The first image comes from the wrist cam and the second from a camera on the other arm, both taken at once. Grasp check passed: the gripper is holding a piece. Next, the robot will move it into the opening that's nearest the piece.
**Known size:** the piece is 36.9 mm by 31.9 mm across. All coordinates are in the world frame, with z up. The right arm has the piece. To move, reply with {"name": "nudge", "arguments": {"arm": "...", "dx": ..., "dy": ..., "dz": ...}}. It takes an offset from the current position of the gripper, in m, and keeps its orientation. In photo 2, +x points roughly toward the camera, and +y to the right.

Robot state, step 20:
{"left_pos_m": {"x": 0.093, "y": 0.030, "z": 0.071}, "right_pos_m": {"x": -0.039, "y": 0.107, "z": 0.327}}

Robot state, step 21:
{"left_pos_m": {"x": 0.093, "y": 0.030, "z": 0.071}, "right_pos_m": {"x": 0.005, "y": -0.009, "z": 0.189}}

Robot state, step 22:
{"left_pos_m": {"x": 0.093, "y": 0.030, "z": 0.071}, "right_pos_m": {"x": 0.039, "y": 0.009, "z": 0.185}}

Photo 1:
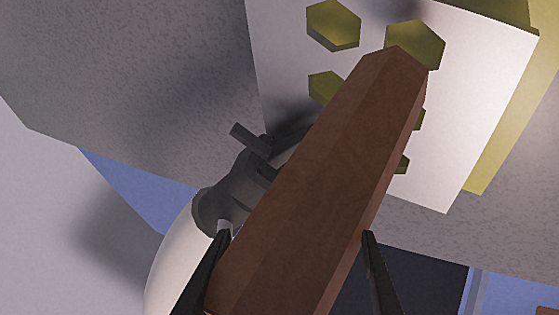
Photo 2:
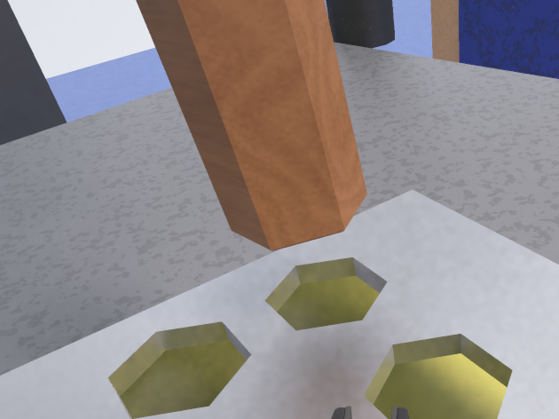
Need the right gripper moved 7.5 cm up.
{"name": "nudge", "arguments": {"arm": "right", "dx": 0.000, "dy": 0.000, "dz": 0.075}}
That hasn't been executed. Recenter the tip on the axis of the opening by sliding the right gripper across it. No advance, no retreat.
{"name": "nudge", "arguments": {"arm": "right", "dx": -0.002, "dy": 0.002, "dz": 0.000}}
